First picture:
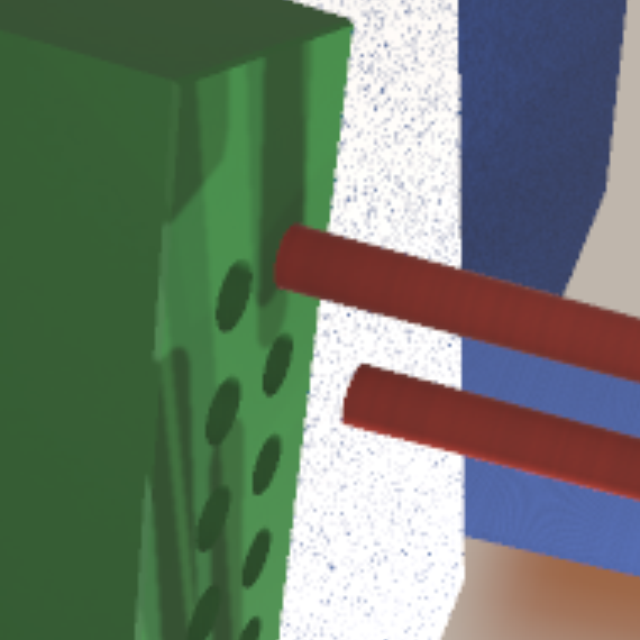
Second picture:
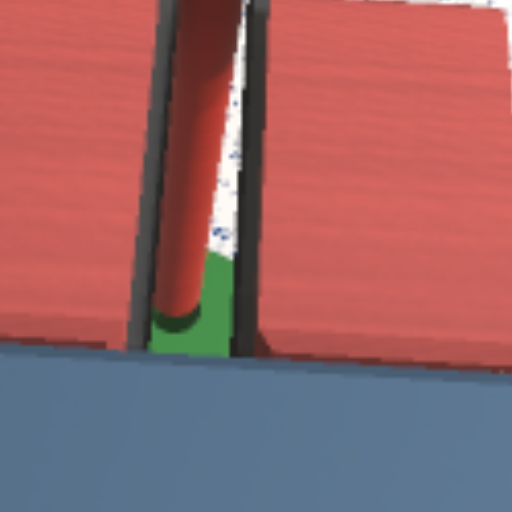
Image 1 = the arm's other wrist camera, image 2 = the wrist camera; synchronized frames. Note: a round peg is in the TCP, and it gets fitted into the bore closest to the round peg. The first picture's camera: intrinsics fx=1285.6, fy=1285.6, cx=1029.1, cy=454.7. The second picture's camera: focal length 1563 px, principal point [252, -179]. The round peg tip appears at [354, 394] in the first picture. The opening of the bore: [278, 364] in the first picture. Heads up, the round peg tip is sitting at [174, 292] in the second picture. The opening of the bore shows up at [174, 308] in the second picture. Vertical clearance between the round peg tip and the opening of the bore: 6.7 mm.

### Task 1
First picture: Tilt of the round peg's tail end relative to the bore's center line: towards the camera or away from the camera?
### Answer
away

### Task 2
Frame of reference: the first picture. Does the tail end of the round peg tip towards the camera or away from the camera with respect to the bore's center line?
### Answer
away
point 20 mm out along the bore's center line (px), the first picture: [514, 423]
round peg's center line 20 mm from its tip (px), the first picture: [586, 455]
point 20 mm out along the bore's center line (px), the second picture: [178, 223]
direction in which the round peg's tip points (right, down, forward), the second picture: [-0.09, 0.68, 0.73]
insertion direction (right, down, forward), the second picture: [-0.06, 0.68, 0.73]
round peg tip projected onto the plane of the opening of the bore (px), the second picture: [173, 319]
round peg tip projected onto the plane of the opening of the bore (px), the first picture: [271, 373]

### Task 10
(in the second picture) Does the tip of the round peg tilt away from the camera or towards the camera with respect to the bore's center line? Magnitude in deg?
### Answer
0°

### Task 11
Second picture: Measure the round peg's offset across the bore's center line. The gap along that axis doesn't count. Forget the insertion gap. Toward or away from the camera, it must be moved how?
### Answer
Away from the camera

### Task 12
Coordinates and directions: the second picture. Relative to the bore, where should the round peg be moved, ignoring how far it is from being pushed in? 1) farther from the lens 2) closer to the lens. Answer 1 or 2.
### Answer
1
